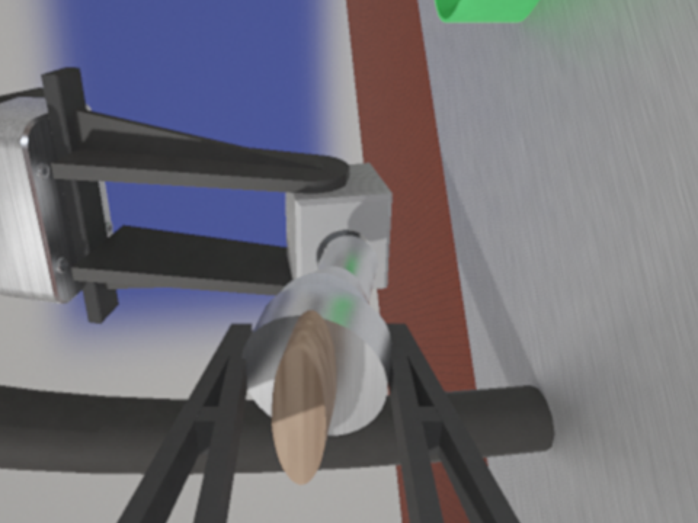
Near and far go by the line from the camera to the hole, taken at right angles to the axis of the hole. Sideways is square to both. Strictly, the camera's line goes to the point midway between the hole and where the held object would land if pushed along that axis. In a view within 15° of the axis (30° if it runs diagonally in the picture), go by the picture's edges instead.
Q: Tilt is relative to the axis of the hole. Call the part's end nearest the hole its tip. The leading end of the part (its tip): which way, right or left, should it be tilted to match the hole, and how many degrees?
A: Left, 20.5°
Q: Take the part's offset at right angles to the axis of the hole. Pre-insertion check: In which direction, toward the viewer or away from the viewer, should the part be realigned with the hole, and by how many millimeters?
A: Away from the viewer, 4 mm
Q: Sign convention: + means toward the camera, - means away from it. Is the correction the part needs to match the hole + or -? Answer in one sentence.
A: The correction is -.
